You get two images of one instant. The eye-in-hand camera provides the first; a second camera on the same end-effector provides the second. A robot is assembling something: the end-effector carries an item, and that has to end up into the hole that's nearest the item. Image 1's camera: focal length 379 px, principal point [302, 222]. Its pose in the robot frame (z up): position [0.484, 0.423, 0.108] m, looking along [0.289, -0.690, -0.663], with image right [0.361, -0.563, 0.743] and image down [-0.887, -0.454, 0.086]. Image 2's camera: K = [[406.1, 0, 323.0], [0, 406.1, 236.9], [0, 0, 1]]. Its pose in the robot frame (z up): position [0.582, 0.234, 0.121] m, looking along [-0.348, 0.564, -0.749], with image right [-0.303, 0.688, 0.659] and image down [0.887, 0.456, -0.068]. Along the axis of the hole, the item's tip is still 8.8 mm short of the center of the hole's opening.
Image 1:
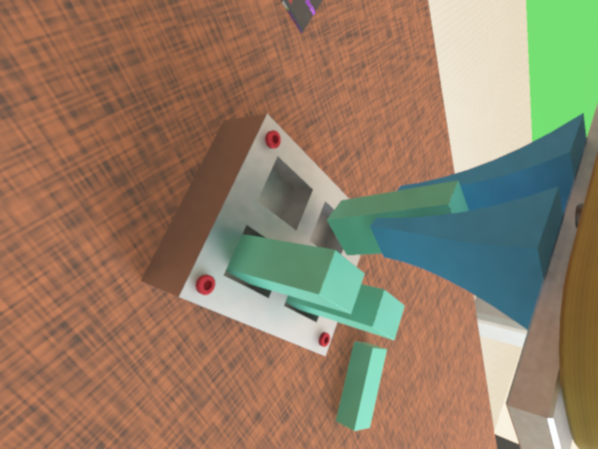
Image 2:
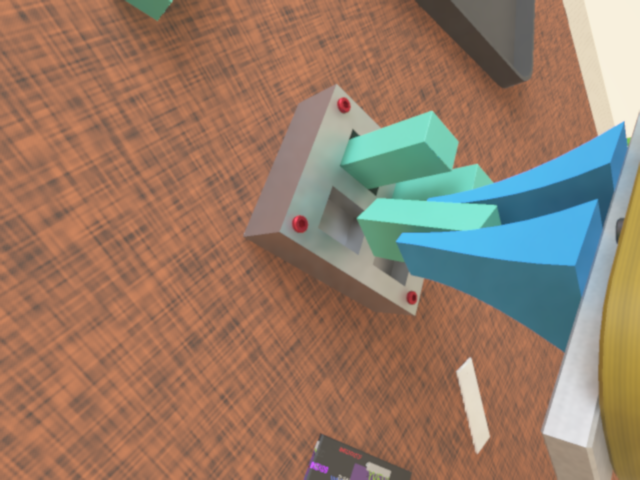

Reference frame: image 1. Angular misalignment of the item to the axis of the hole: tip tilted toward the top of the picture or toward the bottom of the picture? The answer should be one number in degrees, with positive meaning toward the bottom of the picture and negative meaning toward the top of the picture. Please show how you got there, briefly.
Tip at [343, 227]
10 mm back along its center line: [367, 225]
If it were straight, that would be at [367, 230]
The difference has a component of 5.5 px toward the top of the picture
At about 2.98 px/mm, that's 5.5 / 2.98 = 1.8 mm
Its rear end leans asin(1.8 / 10) = 10° that way, so its tip points toward the bottom of the picture
So: 10

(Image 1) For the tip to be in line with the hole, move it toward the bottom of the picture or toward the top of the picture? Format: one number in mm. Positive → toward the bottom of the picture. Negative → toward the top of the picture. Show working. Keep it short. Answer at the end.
Tip at [343, 227], hole at [331, 232]
Gap along the axis ≈ 8.8 mm
Pushed straight in, it lands at [324, 225]
Its miss has a component of 6.3 px toward the top of the picture
Scale that way ≈ 2.68 px/mm
Offset = 6.3 / 2.68 = 2.4 mm
So: 2.4

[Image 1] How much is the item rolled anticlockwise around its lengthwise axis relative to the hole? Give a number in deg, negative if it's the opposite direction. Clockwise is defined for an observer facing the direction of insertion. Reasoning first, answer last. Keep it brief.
Across its tip, its midline runs from [333, 209] to [352, 244]
Matched to the hole, that would run from [330, 217] to [355, 237]
So it's rolled about 25° clockwise
So: -25

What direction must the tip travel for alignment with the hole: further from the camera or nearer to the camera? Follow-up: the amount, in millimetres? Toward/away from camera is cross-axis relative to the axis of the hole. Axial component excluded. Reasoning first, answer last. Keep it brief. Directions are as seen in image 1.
Image 1: tip at [343, 227], hole at [331, 232]
Image 2: tip at [375, 227], hole at [345, 221]
Let g be the gap along the axis, d the offset away from image 1's camera, and s the offset downward in image 1
s ≈ -2.4 mm
In image 1 it looks 3.8 mm out along the axis: 0.8 g + 0.6 d + 0.01 s = 3.8
In image 2 it looks 9.5 mm out along the axis: 0.71 g - 0.69 d + 0.15 s = 9.5
Solving: g = 8.7 mm, d = -5.3 mm
So: Further, 5.3 mm
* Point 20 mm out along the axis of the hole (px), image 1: [378, 239]
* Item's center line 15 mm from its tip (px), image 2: [411, 232]
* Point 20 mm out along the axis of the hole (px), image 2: [391, 214]
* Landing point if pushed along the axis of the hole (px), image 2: [356, 229]
